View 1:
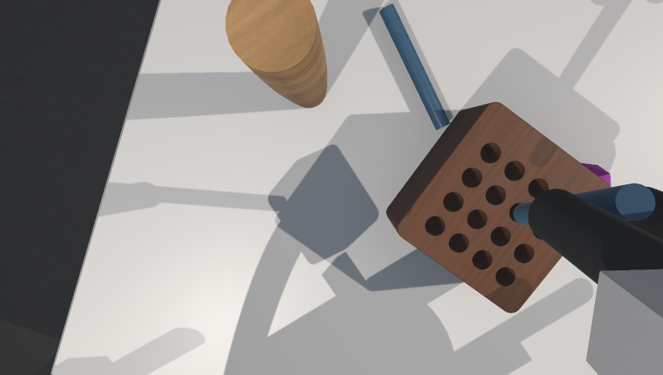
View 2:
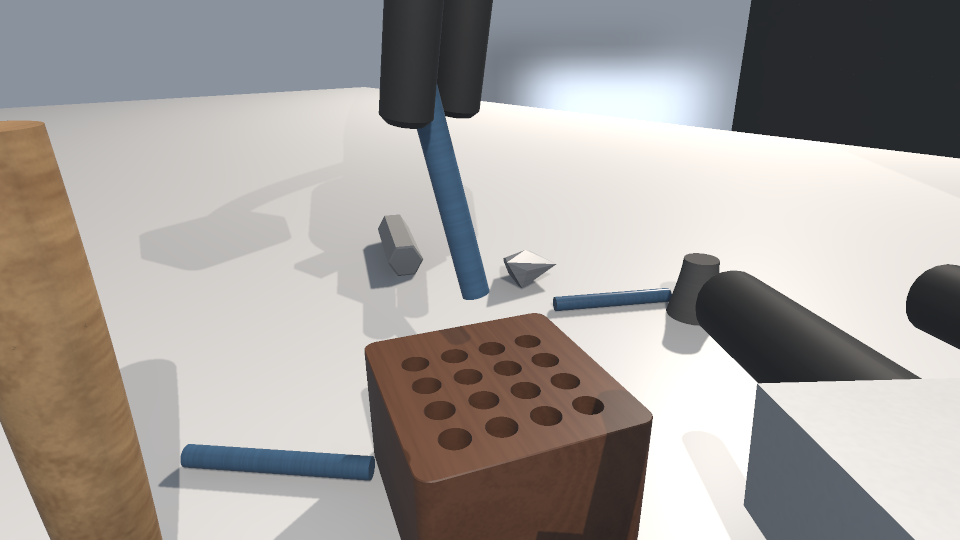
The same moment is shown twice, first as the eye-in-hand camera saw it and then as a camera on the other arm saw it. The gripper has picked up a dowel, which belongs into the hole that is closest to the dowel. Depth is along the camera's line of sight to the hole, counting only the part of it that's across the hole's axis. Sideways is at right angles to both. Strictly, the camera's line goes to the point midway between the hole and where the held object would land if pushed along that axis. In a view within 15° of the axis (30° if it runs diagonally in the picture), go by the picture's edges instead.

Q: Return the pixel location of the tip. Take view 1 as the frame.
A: (524, 214)
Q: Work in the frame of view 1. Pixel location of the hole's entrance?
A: (495, 195)
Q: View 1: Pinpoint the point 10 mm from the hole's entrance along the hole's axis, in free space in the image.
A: (504, 198)
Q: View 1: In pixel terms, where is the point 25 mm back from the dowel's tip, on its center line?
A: (550, 211)
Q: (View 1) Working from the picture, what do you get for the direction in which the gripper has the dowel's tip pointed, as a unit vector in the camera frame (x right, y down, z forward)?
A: [0.10, 0.10, 0.99]
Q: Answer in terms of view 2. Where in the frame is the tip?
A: (476, 294)
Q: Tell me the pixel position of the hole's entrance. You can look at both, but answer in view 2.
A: (468, 376)
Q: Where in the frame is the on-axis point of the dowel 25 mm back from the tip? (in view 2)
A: (455, 215)
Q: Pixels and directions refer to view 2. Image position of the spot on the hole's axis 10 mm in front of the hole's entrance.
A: (467, 349)
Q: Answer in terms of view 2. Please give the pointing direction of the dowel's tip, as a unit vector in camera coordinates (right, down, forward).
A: [0.24, 0.92, 0.33]
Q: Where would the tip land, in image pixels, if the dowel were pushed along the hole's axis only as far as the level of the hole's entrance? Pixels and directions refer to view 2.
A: (477, 379)
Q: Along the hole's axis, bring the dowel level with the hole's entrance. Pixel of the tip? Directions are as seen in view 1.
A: (495, 202)
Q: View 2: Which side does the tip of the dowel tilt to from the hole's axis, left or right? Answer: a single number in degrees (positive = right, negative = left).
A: 13
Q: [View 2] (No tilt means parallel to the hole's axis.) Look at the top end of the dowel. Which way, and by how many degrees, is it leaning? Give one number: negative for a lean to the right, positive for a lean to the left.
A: +13°
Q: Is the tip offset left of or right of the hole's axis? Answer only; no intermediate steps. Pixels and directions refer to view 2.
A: right
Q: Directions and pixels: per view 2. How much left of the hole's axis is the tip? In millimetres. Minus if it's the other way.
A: -2.9
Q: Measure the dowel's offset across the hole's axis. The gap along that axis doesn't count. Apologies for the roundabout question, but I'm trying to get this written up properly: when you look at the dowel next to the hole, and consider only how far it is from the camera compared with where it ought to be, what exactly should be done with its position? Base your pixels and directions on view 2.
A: Move it farther from the camera
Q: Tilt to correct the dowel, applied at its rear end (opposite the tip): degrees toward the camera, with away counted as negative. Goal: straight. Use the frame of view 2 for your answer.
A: 3°
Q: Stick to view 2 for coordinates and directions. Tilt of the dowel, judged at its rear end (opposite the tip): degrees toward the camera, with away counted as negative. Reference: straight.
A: -3°
